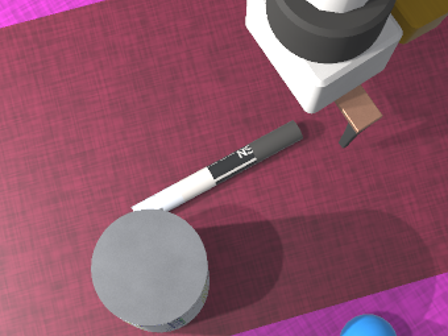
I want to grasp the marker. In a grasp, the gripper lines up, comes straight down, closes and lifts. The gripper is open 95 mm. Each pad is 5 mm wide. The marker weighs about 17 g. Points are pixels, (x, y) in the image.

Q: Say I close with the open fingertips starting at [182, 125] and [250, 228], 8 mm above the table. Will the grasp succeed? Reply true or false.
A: true
